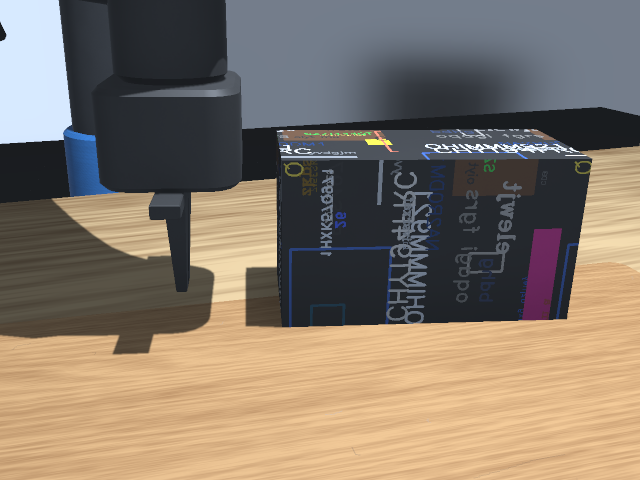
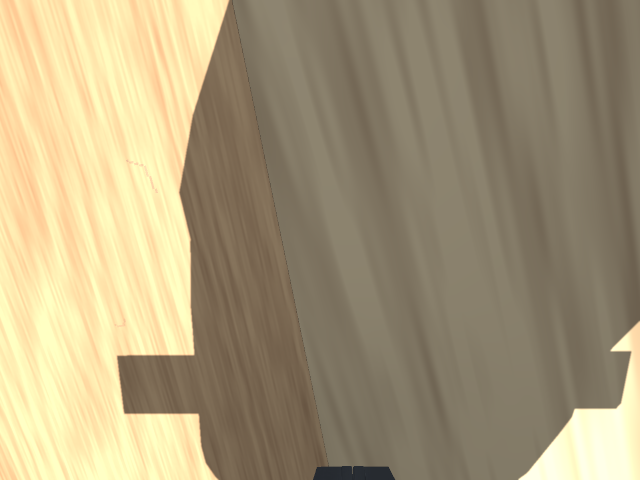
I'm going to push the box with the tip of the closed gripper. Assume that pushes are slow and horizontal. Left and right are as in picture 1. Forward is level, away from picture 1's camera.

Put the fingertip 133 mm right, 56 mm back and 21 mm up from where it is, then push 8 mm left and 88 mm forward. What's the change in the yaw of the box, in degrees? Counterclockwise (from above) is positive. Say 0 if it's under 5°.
42
